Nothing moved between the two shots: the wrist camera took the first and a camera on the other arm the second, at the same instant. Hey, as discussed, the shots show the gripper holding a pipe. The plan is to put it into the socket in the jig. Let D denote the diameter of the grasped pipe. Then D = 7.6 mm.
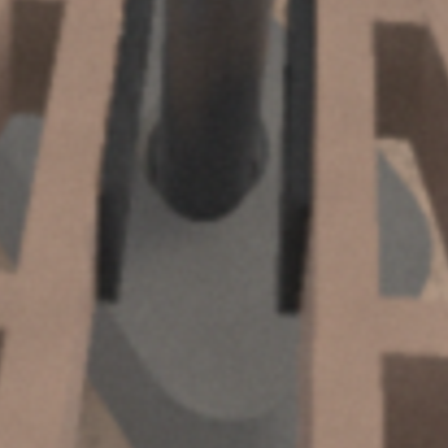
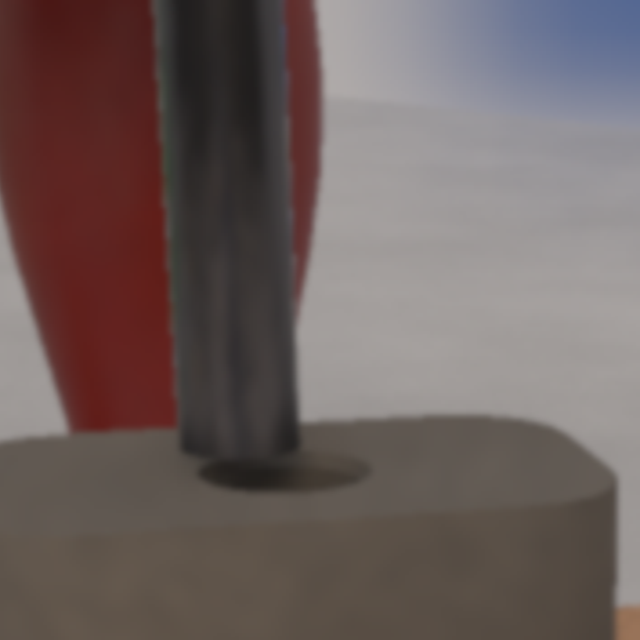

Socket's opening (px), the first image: x=203, y=146
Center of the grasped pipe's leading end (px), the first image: x=203, y=176
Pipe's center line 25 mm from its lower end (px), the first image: x=216, y=34
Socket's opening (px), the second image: x=285, y=471
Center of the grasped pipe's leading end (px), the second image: x=240, y=447
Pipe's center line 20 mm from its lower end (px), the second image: x=224, y=117
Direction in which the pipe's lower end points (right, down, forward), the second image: [-0.01, 0.95, 0.31]
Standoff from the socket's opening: 1.3 mm
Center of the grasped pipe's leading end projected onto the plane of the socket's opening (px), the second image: x=241, y=467
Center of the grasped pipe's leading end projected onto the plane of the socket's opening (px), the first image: x=202, y=182
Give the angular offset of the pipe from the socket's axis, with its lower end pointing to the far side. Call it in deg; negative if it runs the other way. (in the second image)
-2
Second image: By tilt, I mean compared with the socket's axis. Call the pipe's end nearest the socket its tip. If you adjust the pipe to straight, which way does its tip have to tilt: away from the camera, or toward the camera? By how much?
Away from the camera, 2 degrees
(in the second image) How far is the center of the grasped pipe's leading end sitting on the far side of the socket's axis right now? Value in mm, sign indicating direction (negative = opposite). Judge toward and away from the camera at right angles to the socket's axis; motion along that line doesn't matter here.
+1.4
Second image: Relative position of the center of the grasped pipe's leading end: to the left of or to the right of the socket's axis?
Left
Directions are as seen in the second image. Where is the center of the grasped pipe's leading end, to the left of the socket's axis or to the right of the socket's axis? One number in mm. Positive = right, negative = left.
-2.7
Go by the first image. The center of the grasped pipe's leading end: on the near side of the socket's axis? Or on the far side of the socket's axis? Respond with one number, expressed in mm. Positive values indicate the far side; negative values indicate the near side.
-3.1
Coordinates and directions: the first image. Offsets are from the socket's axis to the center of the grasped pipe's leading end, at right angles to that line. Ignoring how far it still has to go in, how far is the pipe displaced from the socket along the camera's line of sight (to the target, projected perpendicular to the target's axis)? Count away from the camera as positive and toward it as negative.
-3.1 mm
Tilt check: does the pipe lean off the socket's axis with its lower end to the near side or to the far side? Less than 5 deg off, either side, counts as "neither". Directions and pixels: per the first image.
neither
